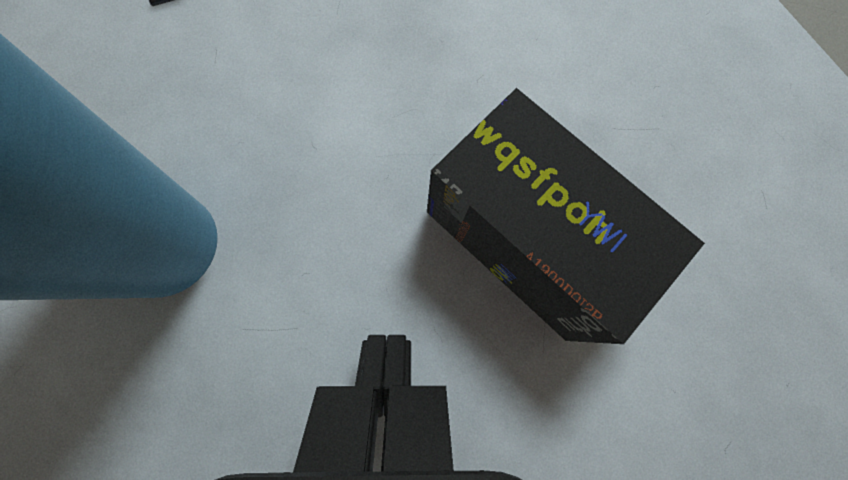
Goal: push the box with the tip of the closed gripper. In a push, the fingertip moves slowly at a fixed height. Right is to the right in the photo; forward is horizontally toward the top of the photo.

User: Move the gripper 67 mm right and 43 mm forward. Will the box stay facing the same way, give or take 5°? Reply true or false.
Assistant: false

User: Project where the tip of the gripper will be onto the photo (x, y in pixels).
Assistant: (555, 237)

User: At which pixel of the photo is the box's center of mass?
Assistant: (543, 225)
